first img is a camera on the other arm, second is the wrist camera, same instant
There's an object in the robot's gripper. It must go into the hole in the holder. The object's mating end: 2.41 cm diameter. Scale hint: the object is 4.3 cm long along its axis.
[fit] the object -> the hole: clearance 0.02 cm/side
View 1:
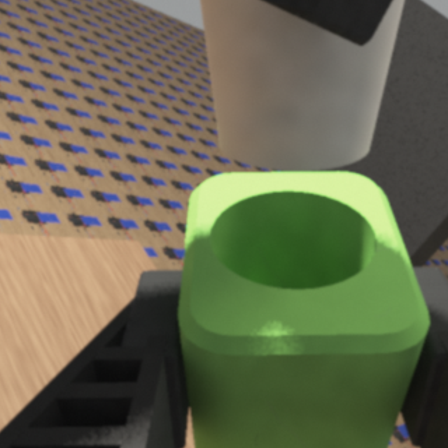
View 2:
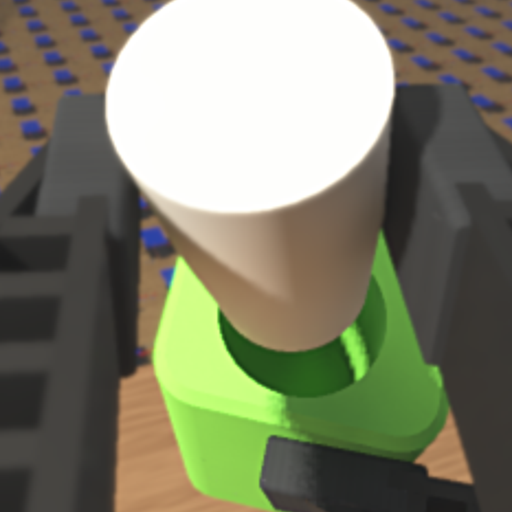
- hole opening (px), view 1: (292, 234)
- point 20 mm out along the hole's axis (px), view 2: (311, 257)
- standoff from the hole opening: 13.3 mm
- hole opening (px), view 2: (301, 312)
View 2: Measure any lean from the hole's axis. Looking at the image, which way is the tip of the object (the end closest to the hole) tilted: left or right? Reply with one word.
right
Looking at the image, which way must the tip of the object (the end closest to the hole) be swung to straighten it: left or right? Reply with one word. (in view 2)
left
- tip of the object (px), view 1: (293, 143)
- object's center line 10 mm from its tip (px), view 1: (297, 61)
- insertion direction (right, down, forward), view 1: [0.00, 0.71, 0.71]
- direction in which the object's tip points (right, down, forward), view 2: [0.18, 0.52, 0.83]
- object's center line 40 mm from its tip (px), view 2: (250, 104)
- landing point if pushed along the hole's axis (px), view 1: (288, 226)
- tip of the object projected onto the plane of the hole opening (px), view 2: (287, 312)
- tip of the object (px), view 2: (291, 278)
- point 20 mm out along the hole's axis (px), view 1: (302, 99)
